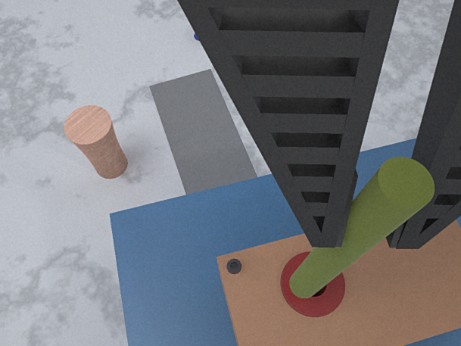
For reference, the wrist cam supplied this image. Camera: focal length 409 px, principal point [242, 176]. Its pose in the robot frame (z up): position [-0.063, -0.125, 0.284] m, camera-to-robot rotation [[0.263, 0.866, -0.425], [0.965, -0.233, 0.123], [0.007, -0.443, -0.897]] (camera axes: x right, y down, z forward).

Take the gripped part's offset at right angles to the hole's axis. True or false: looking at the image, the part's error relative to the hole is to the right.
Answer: False

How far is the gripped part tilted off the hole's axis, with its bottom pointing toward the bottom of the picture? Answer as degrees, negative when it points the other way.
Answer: 0

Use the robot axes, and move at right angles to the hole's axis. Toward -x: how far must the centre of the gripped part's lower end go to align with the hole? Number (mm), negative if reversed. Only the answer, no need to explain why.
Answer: 1.2

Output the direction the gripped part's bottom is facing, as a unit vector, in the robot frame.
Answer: [-0.01, -0.07, -1.00]

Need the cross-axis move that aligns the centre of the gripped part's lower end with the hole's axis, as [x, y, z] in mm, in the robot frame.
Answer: [-1.2, 6.0, 0.0]

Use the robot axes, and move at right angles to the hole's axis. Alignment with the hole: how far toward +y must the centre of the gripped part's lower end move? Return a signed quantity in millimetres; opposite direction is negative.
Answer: 6.0

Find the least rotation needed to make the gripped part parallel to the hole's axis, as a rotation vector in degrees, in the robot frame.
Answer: [4, -1, 0]

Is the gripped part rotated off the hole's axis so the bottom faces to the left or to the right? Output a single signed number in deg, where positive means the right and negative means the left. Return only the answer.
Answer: -4

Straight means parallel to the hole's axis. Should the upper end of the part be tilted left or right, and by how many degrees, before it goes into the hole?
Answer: Left, 4 degrees
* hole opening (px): [313, 282]
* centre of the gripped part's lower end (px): [303, 284]
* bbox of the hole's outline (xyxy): [299, 269, 326, 296]
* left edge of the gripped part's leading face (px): [289, 283]
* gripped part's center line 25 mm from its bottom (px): [321, 266]
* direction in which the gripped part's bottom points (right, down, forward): [-0.08, 0.45, 0.89]
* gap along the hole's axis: 11.1 mm
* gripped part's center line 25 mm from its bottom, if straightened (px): [315, 266]
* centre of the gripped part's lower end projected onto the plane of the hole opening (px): [299, 290]
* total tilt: 4°
